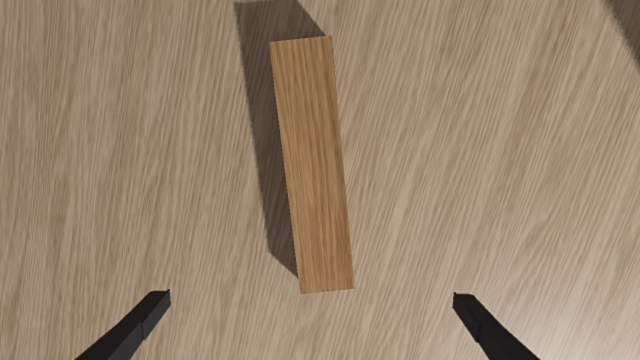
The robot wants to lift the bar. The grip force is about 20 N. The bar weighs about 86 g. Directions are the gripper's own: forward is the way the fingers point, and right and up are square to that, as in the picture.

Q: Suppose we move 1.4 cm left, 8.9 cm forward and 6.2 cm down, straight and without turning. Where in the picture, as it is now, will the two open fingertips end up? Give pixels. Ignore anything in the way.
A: (213, 315) and (360, 317)

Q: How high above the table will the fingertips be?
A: 8.0 cm

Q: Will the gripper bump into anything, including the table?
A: No
